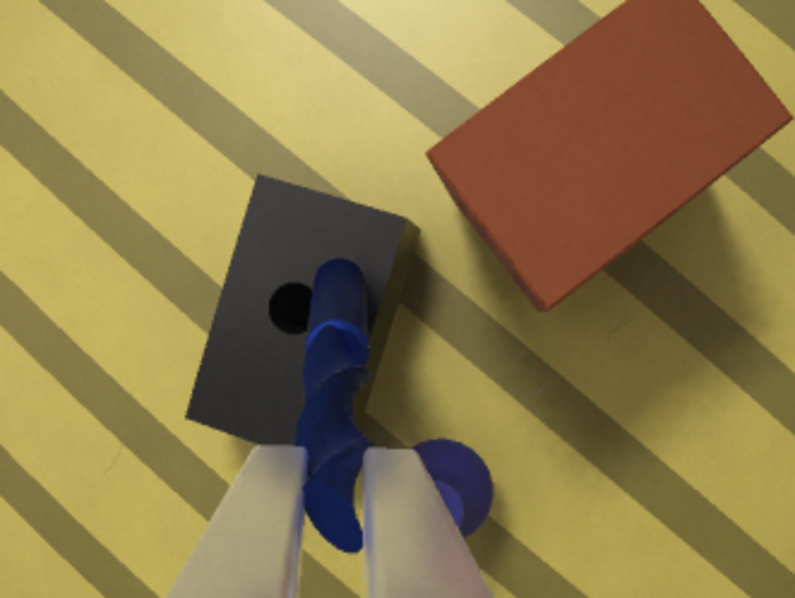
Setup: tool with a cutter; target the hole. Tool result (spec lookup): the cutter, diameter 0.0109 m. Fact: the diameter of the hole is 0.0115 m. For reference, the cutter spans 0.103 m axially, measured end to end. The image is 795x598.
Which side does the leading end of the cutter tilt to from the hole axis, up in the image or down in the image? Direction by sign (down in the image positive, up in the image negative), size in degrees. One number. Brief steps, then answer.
Leading end at (339, 281)
50 mm back along its center line: (336, 360)
If it were straight, that would be at (281, 271)
The difference has a component of 89.3 px down in the image
At about 6.13 px/mm, that's 89.3 / 6.13 = 14.6 mm
Its back end leans asin(14.6 / 50) = 17° that way, so its leading end points up in the image
Answer: -17
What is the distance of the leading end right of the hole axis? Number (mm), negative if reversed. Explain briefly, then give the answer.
Leading end at (339, 281), hole at (293, 308)
Gap along the axis ≈ 1.6 mm
Pushed straight in, it lands at (340, 282)
Its miss has a component of 46.8 px right
Scale that way ≈ 4.51 px/mm
Offset = 46.8 / 4.51 = 10.4 mm
Answer: 10.4
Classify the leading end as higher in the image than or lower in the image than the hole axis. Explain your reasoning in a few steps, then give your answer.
Leading end at (339, 281), hole at (293, 308)
Gap along the axis ≈ 1.6 mm
Pushed straight in, it lands at (340, 282)
Its miss has a component of 26.2 px up in the image
Scale that way ≈ 4.61 px/mm
Offset = 26.2 / 4.61 = 5.7 mm
Answer: Higher
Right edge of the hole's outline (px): (319, 308)
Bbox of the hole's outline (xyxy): [268, 282, 319, 334]
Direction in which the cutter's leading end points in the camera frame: [-0.05, -0.29, 0.96]
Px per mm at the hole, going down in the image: 4.6
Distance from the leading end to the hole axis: 11.8 mm
